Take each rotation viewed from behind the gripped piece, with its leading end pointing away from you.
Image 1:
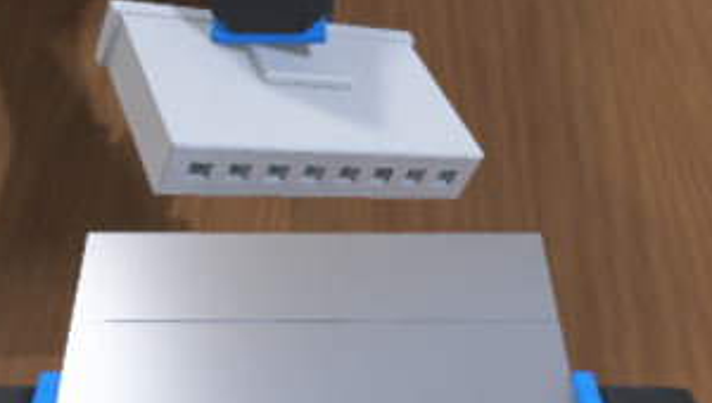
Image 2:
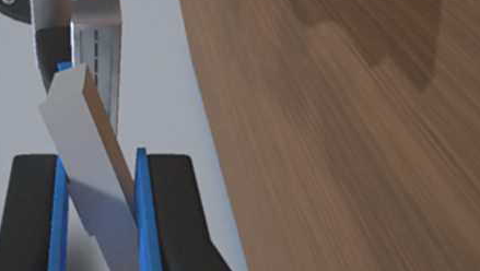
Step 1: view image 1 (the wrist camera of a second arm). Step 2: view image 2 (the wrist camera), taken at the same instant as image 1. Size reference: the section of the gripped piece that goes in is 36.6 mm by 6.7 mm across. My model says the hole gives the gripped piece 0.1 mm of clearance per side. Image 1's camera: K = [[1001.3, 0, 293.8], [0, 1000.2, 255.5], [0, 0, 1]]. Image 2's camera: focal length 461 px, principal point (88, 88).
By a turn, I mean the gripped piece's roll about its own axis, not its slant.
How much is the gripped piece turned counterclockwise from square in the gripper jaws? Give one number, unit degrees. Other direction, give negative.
21
